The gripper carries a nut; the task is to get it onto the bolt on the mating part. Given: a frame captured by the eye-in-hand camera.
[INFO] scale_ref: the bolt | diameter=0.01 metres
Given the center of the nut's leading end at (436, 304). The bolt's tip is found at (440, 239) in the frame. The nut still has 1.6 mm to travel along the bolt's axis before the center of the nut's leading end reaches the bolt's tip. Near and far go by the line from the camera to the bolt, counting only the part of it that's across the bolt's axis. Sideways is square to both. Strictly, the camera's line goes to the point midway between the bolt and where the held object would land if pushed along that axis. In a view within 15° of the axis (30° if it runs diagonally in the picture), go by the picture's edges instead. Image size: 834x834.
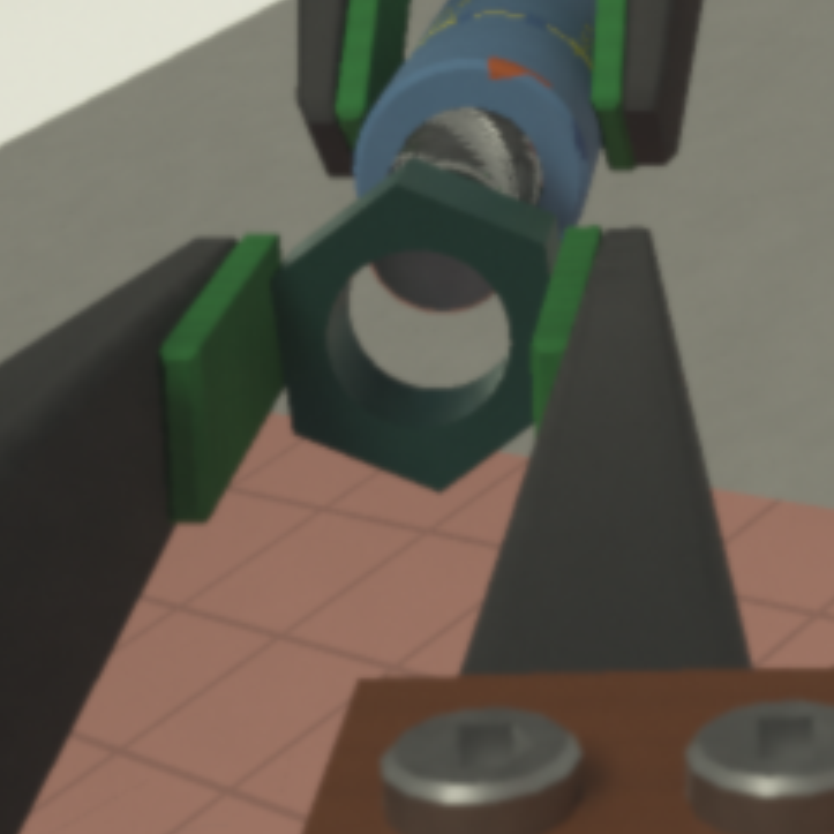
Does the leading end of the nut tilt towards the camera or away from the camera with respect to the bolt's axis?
Away
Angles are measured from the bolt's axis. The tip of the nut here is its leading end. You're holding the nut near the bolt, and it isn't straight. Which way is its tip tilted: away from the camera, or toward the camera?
away
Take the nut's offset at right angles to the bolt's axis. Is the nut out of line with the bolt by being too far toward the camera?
No
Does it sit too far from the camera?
Yes.
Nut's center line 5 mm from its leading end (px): (425, 324)
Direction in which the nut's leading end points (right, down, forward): [-0.01, -0.12, 0.99]
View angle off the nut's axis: 15.5 deg
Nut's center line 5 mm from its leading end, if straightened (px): (425, 328)
